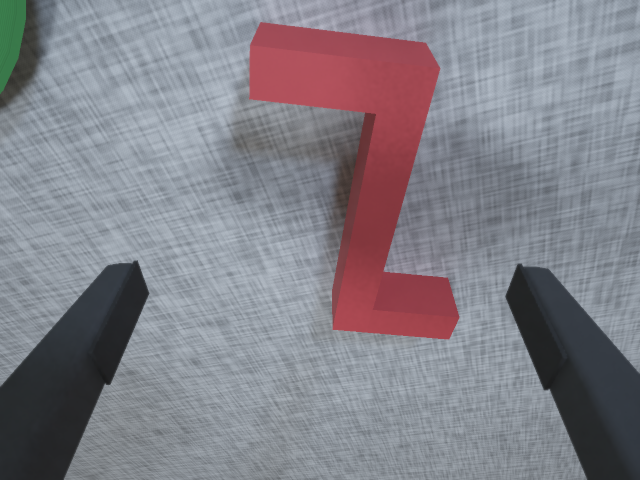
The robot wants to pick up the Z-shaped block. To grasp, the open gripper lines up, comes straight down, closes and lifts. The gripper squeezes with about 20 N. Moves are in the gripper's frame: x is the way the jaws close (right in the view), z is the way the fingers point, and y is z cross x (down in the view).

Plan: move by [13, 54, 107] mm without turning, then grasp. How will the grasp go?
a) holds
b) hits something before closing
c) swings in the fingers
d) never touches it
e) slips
a

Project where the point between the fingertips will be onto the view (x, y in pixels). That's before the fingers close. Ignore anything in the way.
[351, 206]

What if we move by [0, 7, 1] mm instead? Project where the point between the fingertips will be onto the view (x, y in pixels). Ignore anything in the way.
[327, 295]

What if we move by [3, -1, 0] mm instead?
[340, 276]
